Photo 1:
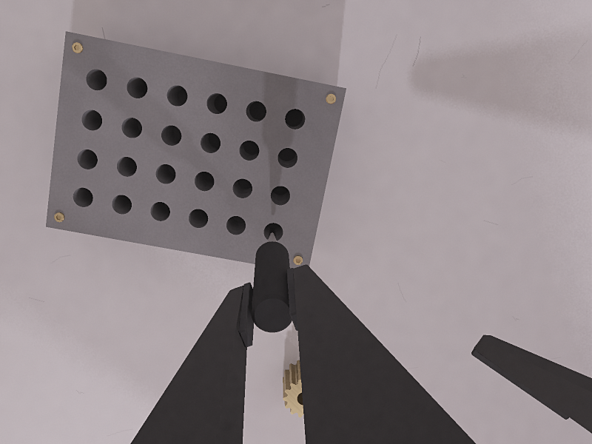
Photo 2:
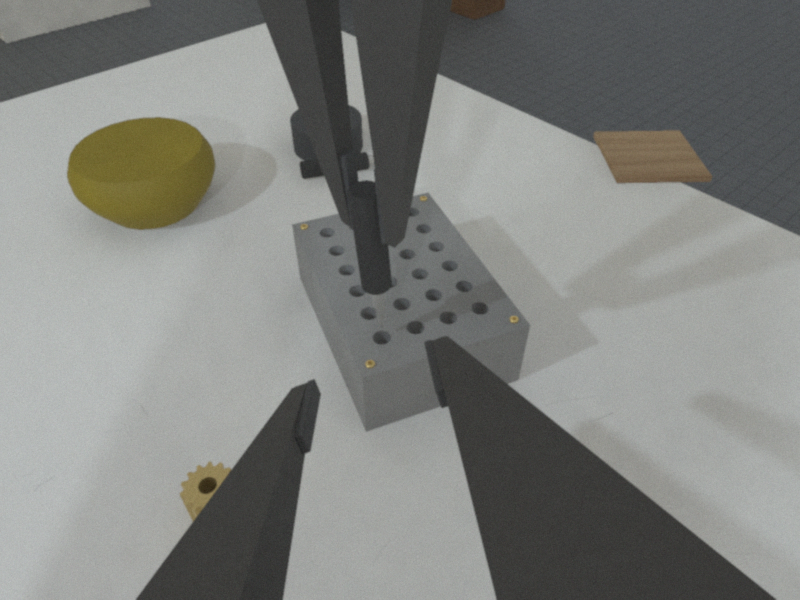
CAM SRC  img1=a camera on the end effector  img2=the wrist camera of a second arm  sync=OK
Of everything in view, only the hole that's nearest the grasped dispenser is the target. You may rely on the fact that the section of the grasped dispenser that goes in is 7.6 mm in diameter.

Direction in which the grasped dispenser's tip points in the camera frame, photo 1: [-0.04, -0.29, 0.96]
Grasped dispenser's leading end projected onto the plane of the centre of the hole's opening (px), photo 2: [382, 336]
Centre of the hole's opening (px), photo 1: [273, 232]
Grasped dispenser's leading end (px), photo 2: [382, 326]
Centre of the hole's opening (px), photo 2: [381, 337]
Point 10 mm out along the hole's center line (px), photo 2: [381, 322]
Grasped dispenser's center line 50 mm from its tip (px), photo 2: [371, 243]
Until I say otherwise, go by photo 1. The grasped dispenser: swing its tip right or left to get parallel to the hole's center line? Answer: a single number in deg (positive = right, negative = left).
+1
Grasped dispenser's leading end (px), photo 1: [272, 234]
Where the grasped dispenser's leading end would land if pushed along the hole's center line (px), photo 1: [272, 231]
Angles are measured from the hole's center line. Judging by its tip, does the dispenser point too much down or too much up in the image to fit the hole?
up
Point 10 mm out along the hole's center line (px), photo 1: [273, 237]
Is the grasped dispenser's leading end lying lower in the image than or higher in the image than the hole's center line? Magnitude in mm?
Higher, 0.6 mm
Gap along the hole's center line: 6.3 mm
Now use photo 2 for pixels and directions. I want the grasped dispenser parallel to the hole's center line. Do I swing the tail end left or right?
Right
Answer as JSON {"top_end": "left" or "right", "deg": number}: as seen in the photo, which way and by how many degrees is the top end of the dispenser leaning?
{"top_end": "left", "deg": 4}
